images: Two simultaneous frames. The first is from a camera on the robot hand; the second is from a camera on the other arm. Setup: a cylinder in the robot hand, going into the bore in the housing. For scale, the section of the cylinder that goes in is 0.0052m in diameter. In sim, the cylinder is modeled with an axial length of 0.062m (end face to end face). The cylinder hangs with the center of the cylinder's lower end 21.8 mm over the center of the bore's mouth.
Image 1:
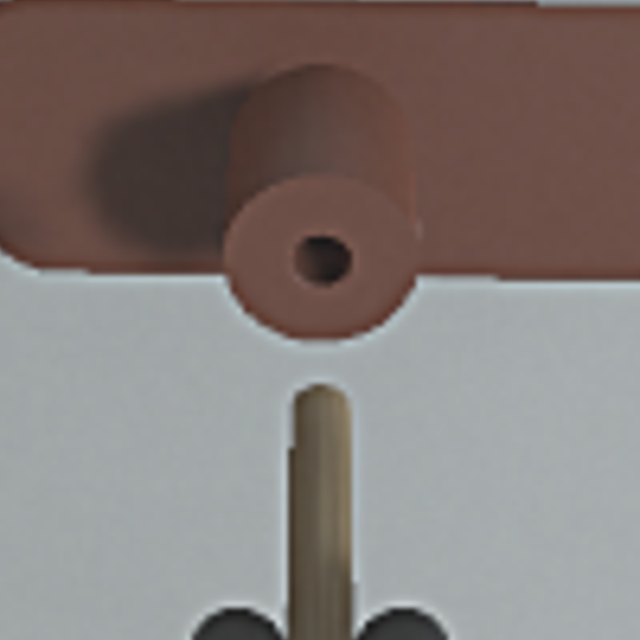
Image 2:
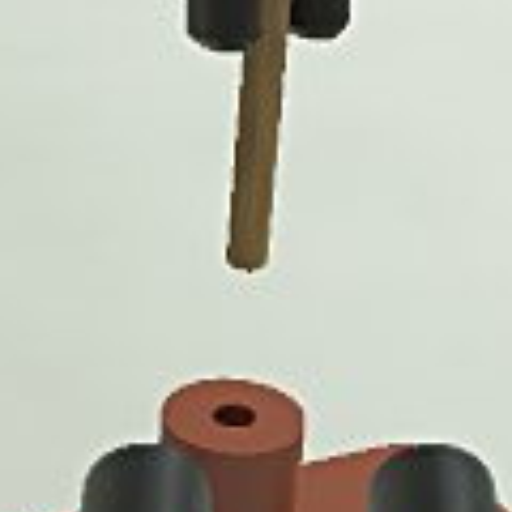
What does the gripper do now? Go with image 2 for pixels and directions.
It's lined up and straight, so guide it straight in.
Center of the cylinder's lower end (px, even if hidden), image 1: (320, 404)
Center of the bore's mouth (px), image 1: (321, 262)
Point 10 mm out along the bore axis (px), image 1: (321, 324)
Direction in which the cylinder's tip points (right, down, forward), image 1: [0.00, -0.71, 0.71]
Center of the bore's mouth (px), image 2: (233, 415)
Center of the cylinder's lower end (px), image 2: (246, 264)
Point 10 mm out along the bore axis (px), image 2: (239, 347)
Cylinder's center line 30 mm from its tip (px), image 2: (266, 36)
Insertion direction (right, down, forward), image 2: [-0.09, 0.84, 0.53]
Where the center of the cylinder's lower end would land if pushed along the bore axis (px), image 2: (232, 415)
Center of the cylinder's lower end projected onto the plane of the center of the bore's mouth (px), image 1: (320, 261)
